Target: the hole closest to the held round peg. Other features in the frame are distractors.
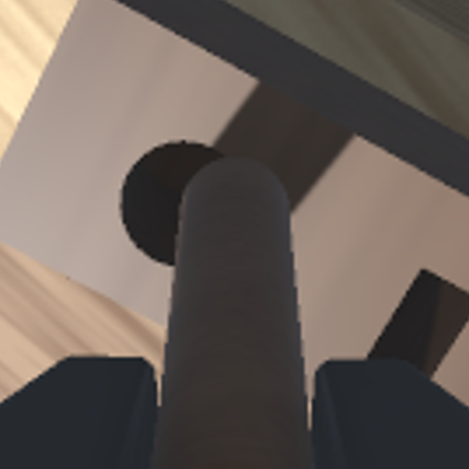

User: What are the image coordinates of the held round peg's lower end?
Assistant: [234, 211]
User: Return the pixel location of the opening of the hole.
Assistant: [183, 205]
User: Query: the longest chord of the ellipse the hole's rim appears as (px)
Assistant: 128
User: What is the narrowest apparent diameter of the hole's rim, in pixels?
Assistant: 126
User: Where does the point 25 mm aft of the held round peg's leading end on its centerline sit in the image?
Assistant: [234, 290]
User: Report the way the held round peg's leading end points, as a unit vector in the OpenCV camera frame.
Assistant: [0.04, -0.47, 0.88]
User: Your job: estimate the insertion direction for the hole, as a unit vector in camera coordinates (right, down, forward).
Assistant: [0.04, -0.47, 0.88]
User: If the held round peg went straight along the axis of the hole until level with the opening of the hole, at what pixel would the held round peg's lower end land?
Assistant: [234, 202]
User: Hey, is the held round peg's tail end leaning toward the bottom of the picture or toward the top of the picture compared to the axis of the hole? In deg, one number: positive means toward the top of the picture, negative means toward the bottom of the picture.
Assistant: 0.0
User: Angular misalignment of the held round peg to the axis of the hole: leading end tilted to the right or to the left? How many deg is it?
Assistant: 0.3° left
